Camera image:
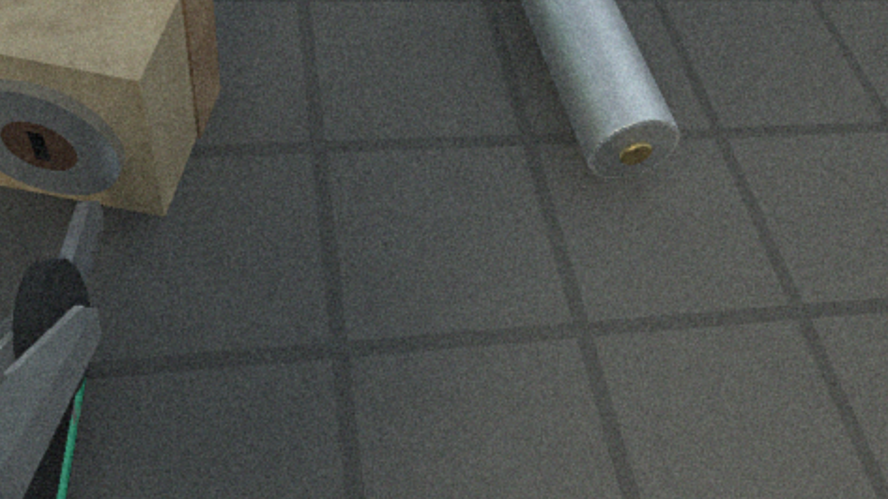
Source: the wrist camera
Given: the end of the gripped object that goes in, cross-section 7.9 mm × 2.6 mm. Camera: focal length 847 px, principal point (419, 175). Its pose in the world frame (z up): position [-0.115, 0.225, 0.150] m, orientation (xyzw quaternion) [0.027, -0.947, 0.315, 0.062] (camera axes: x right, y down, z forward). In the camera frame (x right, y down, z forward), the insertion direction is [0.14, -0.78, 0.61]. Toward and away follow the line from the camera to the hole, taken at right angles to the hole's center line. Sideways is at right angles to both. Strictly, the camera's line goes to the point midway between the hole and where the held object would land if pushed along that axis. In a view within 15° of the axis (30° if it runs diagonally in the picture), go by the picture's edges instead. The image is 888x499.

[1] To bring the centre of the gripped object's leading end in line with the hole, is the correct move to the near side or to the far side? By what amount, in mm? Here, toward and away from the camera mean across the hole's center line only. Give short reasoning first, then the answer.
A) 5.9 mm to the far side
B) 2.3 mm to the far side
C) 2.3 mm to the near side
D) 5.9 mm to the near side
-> Leading end at (94, 206), hole at (39, 146)
Gap along the axis ≈ 3.6 mm
Pushed straight in, it lands at (101, 191)
Its miss has a component of 16.4 px to the far side
Scale that way ≈ 2.78 px/mm
Offset = 16.4 / 2.78 = 5.9 mm
Final answer: D

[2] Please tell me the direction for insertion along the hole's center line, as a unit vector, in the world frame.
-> [-0.13, -0.99, 0.00]

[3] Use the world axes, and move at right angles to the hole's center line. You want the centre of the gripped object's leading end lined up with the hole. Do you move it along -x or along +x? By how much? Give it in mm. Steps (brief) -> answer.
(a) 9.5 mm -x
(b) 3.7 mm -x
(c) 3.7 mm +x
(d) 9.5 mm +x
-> Move right ≈ -13.2 mm, along [-0.90, 0.12, -0.41]
Move to the far side ≈ -5.9 mm, along [0.41, -0.05, -0.91]
x: -13.2 × -0.9 + -5.9 × 0.41 = 9.5 mm
Final answer: d

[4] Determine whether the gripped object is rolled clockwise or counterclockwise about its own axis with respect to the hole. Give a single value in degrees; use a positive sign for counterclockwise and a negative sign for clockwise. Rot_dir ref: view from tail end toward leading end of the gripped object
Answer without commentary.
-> 11

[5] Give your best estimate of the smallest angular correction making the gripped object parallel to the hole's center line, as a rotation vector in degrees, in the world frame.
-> [-14, 2, -11]

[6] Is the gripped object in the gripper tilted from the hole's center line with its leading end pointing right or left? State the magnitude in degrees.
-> left, 4°

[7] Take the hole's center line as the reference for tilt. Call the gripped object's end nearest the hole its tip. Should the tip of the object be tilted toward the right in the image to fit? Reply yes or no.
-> yes

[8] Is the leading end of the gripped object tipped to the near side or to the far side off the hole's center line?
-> far side

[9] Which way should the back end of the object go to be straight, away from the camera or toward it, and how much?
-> Away from the camera, 17 degrees.
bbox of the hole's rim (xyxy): [25, 130, 52, 162]
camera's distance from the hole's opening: 16.9 cm
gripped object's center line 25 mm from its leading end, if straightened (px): (40, 322)
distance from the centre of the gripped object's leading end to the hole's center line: 14.5 mm
